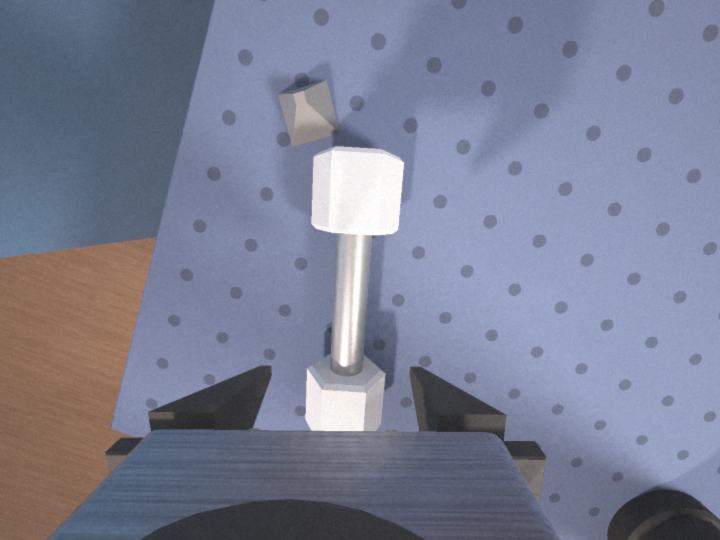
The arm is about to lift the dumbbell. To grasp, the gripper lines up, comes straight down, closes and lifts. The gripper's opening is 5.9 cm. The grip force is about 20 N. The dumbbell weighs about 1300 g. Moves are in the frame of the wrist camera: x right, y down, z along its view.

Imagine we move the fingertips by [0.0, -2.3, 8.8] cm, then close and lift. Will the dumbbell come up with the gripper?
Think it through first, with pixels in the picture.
Open fingertips: [307, 297] and [389, 298]
Their height above the table: 2.0 cm
Way in: clear.
The fingers overlap it by 1.7 cm from their tips.
Width at the pads: 2.4 cm
Once gripped, the pads press on it head-on.
Weight: about 1300 g
Center of mass: [350, 302], 0.2 cm horizontally from the middle of where it's gripped
The pads can hold that.
Answer: Yes

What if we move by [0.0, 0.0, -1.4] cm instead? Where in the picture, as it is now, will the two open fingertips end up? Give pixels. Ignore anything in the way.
[260, 382] and [415, 383]

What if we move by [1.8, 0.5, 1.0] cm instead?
[317, 375] and [446, 376]
